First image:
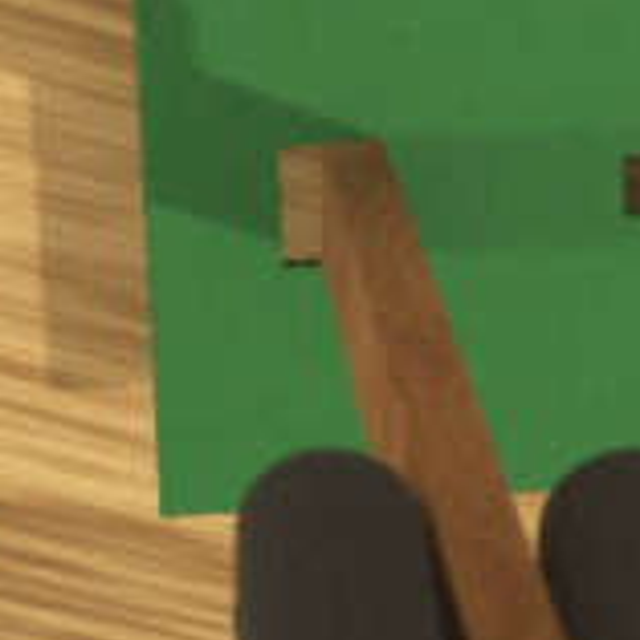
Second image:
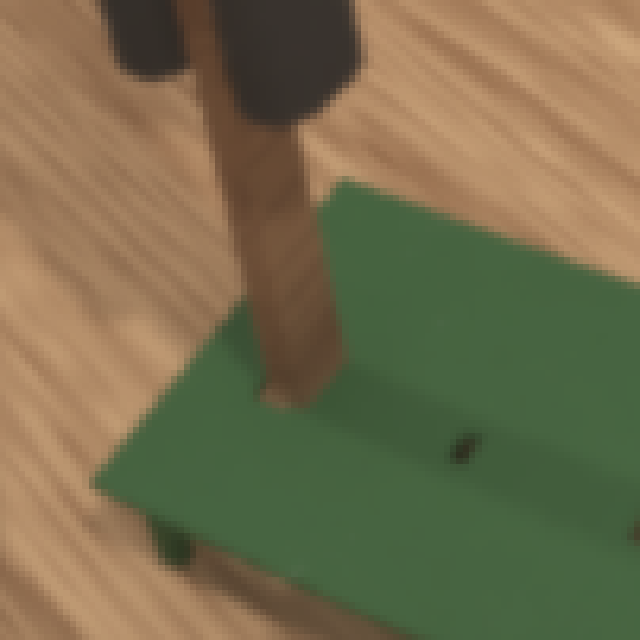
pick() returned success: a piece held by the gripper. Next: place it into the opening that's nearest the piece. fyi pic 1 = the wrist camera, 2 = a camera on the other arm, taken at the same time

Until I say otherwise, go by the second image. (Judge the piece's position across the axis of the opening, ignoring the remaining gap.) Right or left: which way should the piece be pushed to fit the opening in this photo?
It should be pushed to the left.
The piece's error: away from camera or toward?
Toward the camera.
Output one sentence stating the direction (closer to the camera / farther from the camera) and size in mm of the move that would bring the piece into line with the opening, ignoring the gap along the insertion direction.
Move it 2 mm farther from the camera.
